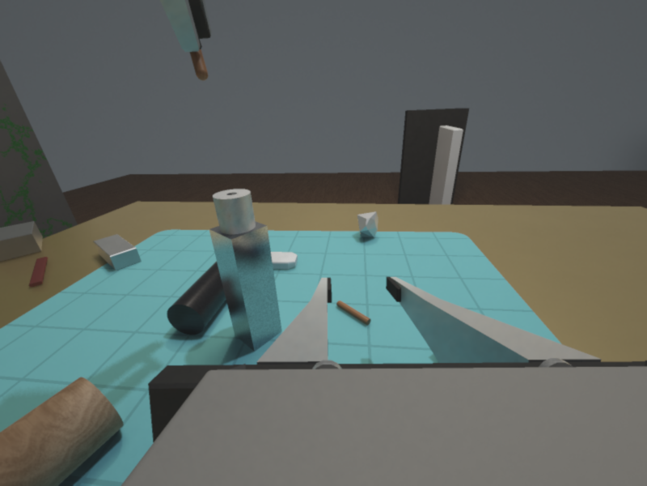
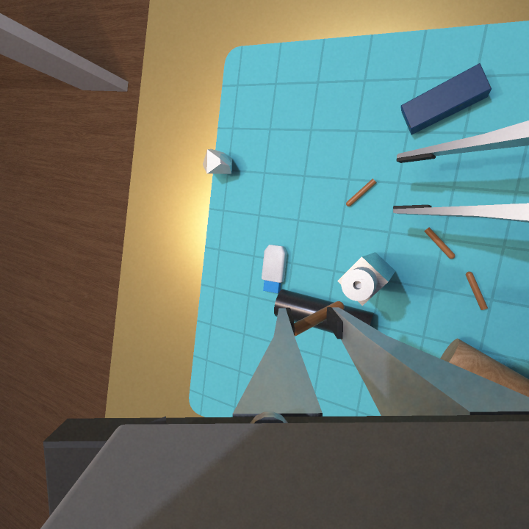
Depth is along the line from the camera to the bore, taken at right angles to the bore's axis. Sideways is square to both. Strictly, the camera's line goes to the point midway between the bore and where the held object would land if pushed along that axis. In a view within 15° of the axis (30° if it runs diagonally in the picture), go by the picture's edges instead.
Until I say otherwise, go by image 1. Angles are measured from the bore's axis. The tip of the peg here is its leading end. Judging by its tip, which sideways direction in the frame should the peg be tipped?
Left
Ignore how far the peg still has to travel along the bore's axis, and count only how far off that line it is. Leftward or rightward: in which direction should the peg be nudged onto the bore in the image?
Rightward
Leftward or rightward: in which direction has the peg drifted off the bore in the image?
Leftward
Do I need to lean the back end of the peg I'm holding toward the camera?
Yes.
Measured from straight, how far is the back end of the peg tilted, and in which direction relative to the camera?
33°, away from the camera
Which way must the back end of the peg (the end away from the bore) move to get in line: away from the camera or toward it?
Toward it
